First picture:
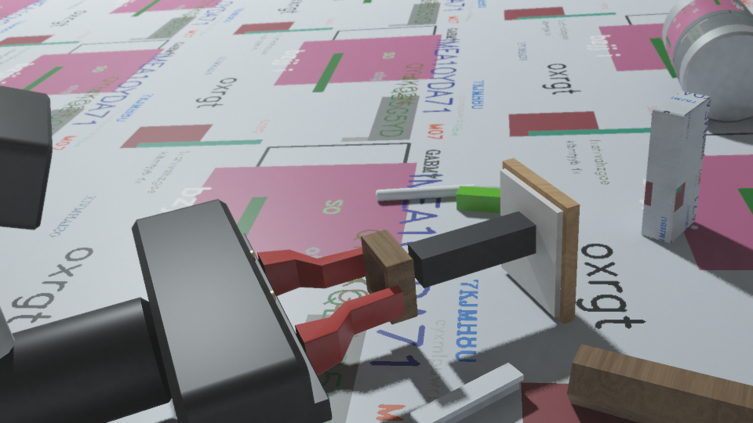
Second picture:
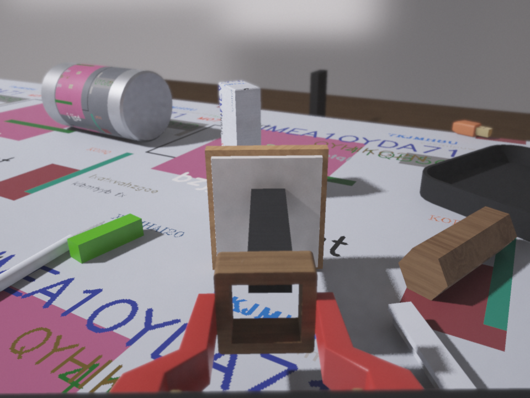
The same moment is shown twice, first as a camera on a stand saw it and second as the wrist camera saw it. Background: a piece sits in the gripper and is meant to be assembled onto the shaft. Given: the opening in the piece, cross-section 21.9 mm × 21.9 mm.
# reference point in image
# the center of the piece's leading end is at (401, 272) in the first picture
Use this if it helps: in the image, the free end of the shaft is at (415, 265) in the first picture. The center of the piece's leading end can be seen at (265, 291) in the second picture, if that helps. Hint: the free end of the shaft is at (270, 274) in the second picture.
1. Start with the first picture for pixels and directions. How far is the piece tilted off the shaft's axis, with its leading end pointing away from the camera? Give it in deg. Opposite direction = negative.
0.4
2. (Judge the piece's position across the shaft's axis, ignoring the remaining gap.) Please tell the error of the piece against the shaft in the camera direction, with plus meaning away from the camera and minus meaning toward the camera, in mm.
+3 mm
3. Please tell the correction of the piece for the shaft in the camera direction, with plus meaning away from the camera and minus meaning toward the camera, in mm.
-3 mm
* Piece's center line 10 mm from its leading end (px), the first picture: (381, 278)
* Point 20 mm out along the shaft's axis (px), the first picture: (374, 278)
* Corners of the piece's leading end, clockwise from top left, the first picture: (385, 227), (413, 259), (418, 317), (391, 283)
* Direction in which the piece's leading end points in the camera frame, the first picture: [0.92, -0.26, 0.29]
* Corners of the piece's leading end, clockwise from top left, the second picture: (216, 251), (313, 250), (310, 327), (221, 328)
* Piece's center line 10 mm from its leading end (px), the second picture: (265, 310)
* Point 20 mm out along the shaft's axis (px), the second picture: (271, 311)
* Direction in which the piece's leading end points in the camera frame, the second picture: [-0.01, -0.41, 0.91]
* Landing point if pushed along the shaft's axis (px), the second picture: (265, 280)
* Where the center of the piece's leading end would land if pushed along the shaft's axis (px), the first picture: (414, 268)
